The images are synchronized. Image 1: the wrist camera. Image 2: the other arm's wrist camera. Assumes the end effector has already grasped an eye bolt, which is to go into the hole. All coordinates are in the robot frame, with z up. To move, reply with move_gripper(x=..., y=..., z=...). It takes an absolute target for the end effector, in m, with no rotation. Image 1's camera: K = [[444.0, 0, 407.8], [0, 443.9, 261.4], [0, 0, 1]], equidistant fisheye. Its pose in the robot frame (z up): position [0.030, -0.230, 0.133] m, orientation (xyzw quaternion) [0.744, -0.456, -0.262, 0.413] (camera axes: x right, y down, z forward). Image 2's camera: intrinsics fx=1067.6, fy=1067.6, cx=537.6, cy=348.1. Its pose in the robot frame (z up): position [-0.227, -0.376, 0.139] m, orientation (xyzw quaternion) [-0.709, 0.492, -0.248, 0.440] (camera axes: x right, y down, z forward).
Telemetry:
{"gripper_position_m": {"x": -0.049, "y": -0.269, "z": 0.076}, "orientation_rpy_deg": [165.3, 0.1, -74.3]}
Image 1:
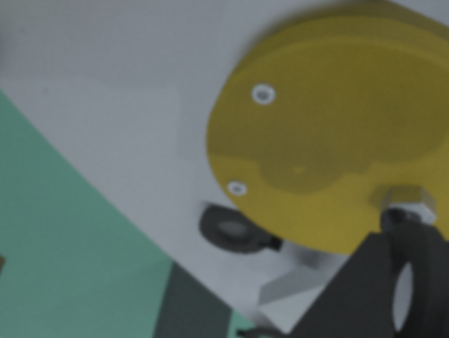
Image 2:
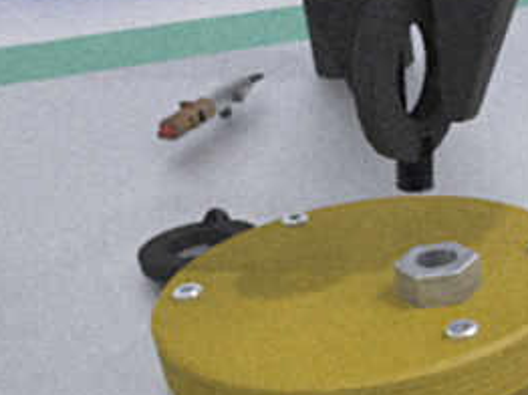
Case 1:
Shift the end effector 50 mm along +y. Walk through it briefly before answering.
Now at {"x": -0.049, "y": -0.269, "z": 0.076}
Move by {"x": 0.000, "y": 0.050, "z": 0.000}
x: -0.049 + 0.000 = -0.049
y: -0.269 + 0.050 = -0.219
z: 0.076 + 0.000 = 0.076
Answer: move_gripper(x=-0.049, y=-0.219, z=0.076)
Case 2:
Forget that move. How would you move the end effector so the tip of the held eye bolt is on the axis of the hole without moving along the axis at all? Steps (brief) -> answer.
Now at {"x": -0.049, "y": -0.269, "z": 0.076}
Move by {"x": -0.011, "y": -0.009, "z": 0.000}
x: -0.049 - 0.011 = -0.060
y: -0.269 - 0.009 = -0.278
z: 0.076 + 0.000 = 0.076
Answer: move_gripper(x=-0.060, y=-0.278, z=0.076)
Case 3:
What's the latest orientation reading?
[165.3, 0.1, -74.3]
